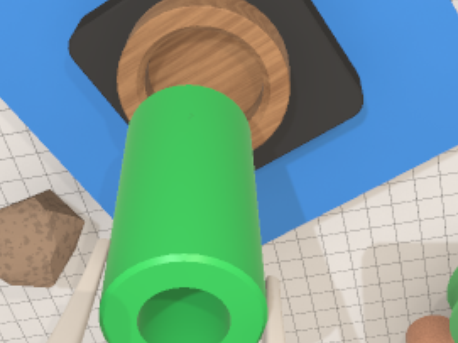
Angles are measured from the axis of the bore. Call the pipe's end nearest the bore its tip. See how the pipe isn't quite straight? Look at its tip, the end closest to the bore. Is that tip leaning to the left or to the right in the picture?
Left
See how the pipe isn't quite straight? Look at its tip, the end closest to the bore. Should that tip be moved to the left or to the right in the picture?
Right
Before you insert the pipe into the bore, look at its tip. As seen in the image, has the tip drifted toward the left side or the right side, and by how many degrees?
The left side, 4.8 degrees
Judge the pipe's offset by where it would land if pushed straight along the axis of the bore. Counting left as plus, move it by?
-1 mm
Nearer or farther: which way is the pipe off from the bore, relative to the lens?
Farther
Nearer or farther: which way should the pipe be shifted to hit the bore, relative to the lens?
Nearer
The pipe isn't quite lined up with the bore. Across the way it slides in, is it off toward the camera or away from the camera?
away
